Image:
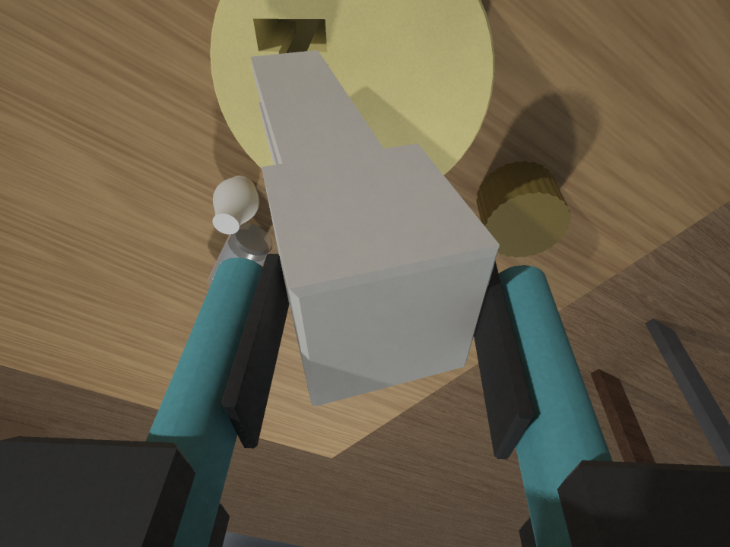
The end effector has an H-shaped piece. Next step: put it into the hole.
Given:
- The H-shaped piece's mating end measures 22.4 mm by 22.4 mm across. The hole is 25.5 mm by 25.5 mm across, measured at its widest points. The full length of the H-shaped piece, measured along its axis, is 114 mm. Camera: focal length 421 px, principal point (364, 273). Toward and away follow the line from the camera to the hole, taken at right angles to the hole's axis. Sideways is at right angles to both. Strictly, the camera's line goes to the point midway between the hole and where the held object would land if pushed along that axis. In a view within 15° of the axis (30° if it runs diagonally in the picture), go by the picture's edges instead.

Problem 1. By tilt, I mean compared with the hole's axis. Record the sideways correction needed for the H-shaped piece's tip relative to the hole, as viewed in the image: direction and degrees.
Right, 16°

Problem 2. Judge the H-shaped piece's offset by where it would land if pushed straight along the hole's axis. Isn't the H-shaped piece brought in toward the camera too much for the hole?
No

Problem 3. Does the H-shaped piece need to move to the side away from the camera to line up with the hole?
No

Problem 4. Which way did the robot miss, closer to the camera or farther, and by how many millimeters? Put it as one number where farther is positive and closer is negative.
+3 mm

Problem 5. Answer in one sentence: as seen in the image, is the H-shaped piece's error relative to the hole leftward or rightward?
Its error is rightward.

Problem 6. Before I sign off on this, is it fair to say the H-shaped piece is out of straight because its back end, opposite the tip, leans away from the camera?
No
